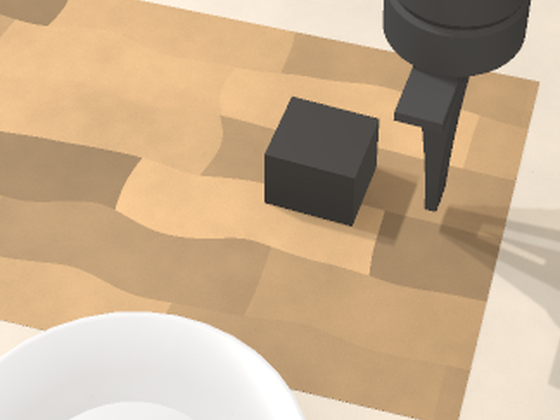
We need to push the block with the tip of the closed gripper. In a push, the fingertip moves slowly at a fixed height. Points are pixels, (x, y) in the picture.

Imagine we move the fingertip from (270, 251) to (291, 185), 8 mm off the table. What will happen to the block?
It slides, and turns clockwise by about 25° (seen from above).
